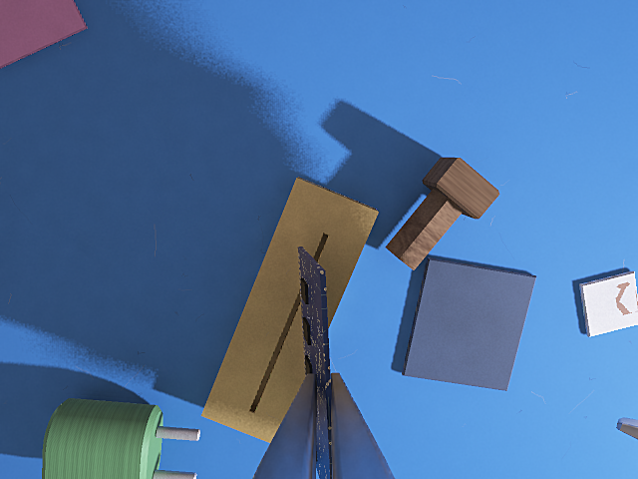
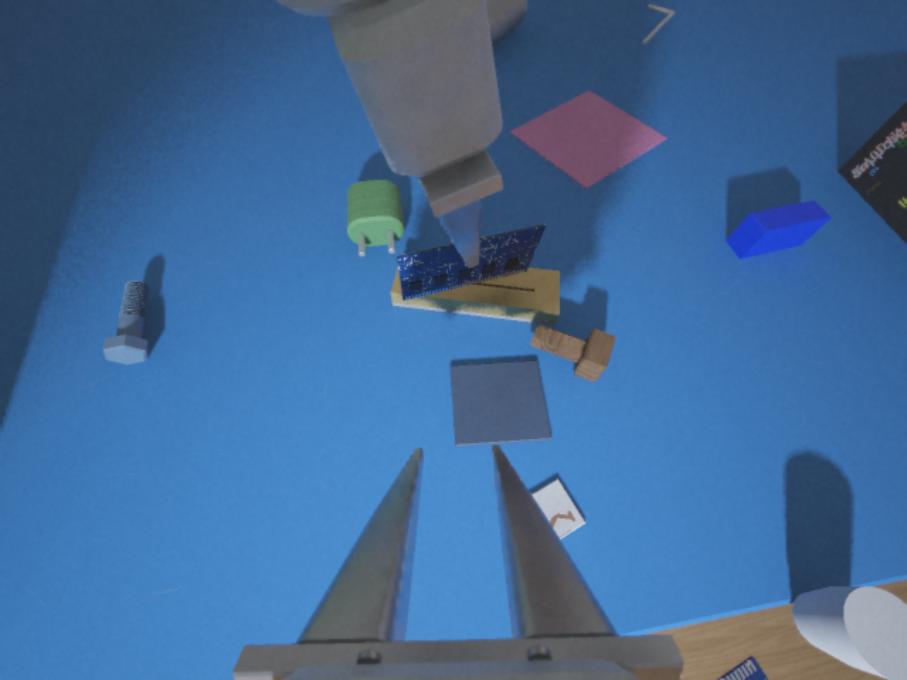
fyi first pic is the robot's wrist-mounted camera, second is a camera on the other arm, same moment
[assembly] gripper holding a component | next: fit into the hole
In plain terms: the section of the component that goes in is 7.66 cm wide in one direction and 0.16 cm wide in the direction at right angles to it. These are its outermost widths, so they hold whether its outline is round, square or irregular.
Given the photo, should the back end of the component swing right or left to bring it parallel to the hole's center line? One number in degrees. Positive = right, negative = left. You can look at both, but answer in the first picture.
-12
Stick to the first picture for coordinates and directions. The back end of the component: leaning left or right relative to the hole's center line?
right
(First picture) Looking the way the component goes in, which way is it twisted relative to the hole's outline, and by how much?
Counterclockwise, 25°
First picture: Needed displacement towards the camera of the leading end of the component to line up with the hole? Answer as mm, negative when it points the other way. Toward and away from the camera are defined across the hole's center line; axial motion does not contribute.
4.5
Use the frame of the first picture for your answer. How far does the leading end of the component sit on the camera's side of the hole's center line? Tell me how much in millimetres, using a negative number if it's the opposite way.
-4.5
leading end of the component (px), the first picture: (305, 347)
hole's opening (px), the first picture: (288, 325)
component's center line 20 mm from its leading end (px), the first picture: (314, 369)
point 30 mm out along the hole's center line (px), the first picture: (280, 354)
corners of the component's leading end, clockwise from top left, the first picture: (297, 251), (302, 250), (312, 438), (308, 439)
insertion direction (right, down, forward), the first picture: [0.02, -0.14, 0.99]
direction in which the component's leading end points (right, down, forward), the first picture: [-0.18, -0.14, 0.97]
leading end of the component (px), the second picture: (466, 284)
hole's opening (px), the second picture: (471, 282)
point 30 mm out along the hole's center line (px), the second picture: (474, 246)
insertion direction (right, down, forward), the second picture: [-0.01, 0.55, 0.84]
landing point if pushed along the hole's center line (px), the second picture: (465, 293)
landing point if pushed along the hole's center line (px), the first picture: (306, 340)
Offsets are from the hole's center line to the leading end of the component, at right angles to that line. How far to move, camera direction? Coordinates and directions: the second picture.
8.6 mm away from the camera.
